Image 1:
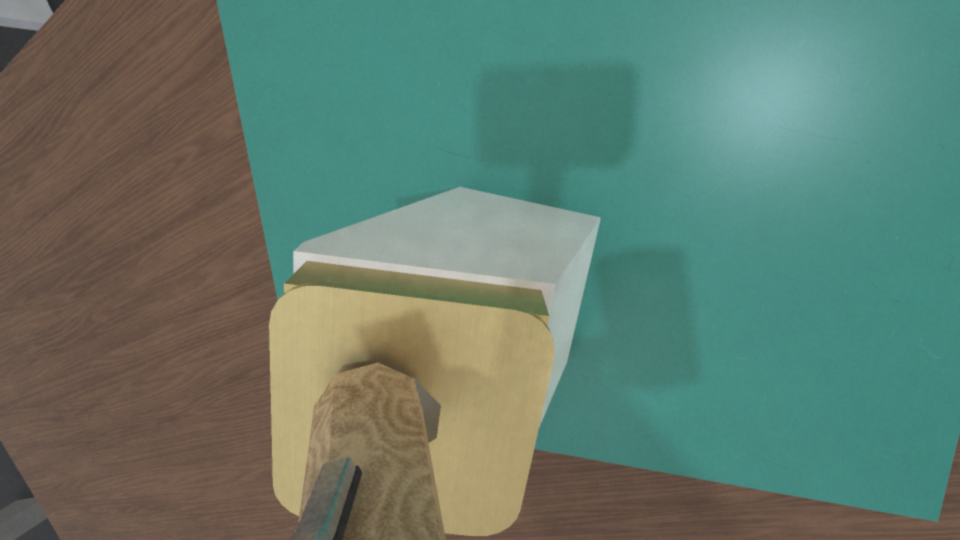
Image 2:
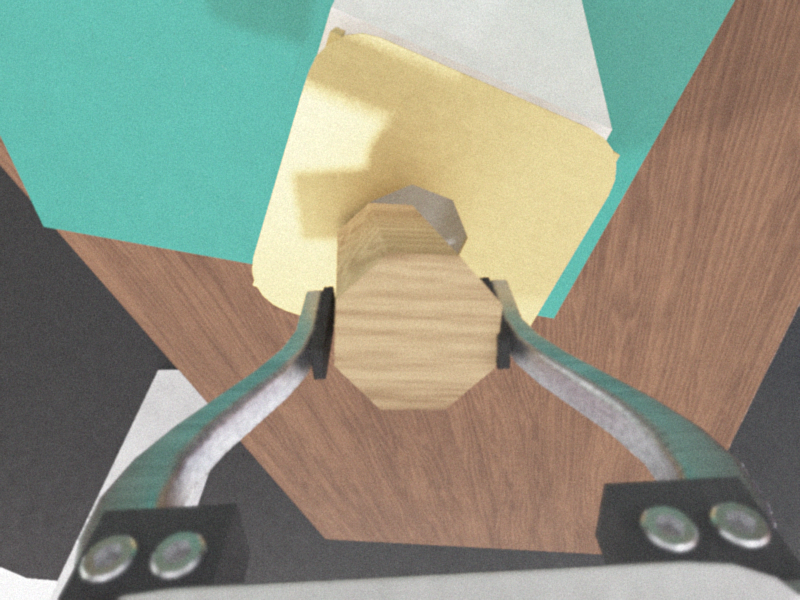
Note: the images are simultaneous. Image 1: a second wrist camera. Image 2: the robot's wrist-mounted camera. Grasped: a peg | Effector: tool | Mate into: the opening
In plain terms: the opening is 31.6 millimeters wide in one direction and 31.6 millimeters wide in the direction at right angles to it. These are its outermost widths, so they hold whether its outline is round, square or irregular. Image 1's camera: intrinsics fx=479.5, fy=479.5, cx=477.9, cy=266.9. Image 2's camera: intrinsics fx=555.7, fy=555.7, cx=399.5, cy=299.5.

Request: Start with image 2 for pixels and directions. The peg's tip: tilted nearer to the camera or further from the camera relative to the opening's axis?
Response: Further
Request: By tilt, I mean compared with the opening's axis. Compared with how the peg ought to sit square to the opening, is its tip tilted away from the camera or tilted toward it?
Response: Away from the camera
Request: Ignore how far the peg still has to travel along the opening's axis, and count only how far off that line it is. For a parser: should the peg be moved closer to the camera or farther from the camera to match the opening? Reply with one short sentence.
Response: It should be moved closer to the camera.
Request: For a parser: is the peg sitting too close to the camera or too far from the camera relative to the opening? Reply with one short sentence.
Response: It is too far from the camera.
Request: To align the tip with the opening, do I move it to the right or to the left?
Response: Right
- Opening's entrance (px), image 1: [390, 416]
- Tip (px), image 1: [370, 408]
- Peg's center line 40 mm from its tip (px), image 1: [373, 516]
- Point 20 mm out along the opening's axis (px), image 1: [378, 462]
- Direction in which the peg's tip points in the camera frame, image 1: [-0.22, -0.38, 0.90]
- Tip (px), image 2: [387, 255]
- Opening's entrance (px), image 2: [412, 238]
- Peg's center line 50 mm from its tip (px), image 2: [407, 305]
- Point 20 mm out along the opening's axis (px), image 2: [414, 267]
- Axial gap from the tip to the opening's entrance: 3.9 mm
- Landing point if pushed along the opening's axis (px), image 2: [387, 249]
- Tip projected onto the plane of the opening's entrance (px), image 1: [372, 400]
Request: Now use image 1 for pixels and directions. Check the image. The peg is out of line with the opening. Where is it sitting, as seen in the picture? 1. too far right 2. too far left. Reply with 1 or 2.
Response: 2
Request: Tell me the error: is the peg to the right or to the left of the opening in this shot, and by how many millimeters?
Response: To the left, 6.9 millimeters
